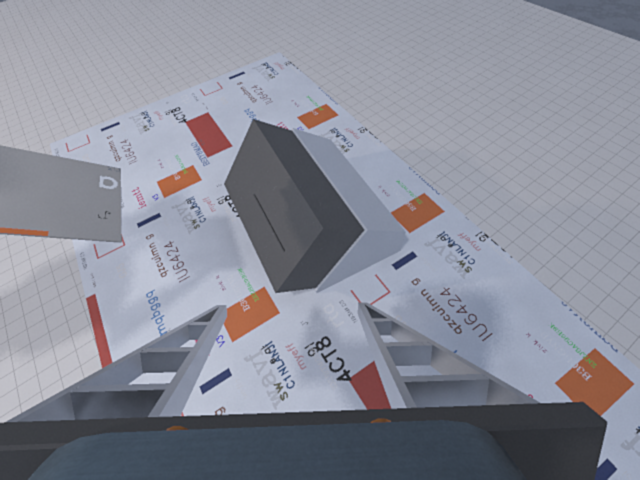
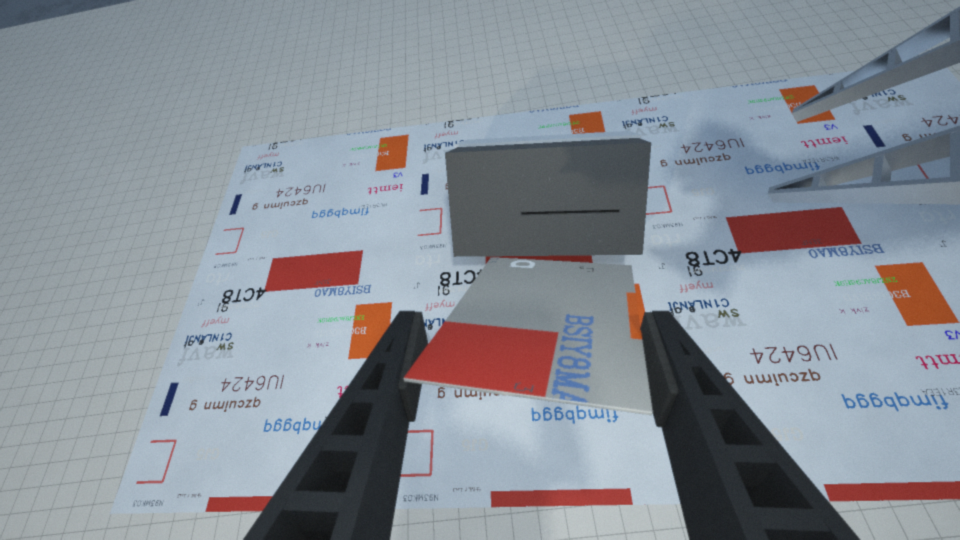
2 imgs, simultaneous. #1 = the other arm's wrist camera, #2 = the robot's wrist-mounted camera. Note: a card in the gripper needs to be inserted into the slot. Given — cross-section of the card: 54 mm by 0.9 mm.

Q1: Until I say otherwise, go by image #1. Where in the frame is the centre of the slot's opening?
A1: [268, 221]
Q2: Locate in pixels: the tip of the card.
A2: [121, 202]
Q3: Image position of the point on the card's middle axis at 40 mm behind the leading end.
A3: [13, 187]
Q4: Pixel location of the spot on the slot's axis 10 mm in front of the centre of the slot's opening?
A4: [255, 220]
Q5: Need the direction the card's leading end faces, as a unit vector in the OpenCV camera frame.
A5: [0.79, 0.09, 0.61]
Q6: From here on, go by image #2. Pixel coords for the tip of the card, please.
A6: [558, 261]
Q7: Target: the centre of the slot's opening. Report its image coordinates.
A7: [569, 212]
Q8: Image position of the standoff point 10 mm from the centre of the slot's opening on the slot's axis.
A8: [570, 216]
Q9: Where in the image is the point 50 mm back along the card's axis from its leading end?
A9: [541, 320]
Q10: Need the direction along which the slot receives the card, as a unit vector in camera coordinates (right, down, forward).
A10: [0.15, -0.36, 0.92]
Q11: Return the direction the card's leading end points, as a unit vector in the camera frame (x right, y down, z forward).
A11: [0.26, -0.37, 0.89]
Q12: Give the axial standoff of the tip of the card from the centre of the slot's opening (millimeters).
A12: 85.3 mm
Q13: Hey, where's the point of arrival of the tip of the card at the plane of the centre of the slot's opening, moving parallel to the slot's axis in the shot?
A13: [555, 212]
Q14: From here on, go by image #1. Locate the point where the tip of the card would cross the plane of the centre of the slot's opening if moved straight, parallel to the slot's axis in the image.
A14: [263, 213]
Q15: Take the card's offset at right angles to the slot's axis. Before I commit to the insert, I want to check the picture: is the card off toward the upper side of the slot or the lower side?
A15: It's off toward the upper side in the picture.
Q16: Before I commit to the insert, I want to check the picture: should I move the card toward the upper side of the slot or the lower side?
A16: Move it toward the lower side in the picture.
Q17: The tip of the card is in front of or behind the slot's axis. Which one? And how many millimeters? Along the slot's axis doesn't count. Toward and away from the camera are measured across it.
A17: behind, 5.7 mm
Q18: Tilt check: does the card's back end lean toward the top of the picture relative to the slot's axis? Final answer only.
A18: yes
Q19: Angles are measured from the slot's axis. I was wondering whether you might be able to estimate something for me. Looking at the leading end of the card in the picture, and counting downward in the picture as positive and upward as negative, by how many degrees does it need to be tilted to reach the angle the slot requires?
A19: -4°
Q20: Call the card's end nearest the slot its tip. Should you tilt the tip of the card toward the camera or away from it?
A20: away
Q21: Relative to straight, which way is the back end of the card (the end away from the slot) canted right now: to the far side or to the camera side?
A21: Far side
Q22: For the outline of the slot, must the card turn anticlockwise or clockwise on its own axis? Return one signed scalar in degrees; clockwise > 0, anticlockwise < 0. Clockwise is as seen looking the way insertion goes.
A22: -2
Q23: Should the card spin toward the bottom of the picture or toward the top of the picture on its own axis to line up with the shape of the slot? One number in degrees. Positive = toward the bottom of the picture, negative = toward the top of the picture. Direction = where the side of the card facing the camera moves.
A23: -2
